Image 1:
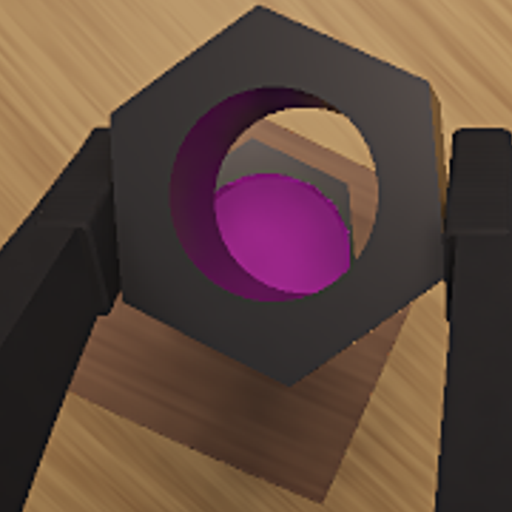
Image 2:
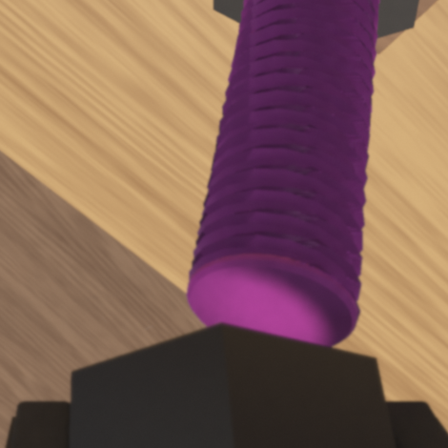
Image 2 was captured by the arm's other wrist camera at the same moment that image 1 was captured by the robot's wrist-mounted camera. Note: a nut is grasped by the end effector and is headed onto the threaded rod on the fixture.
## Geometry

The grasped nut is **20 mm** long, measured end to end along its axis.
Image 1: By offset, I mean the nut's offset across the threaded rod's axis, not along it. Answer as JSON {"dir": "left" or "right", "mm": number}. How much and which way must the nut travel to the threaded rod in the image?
{"dir": "left", "mm": 4.2}
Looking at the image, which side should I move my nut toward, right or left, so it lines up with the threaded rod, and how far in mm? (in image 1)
Left, 4.2 mm
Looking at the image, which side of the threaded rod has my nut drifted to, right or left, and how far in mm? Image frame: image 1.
Right, 4.2 mm
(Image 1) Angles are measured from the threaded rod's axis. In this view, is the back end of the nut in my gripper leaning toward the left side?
Yes
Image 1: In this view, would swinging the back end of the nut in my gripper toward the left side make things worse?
Yes
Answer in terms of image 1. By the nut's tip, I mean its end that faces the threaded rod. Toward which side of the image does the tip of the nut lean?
Right
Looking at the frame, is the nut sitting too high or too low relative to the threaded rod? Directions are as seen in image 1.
Too high
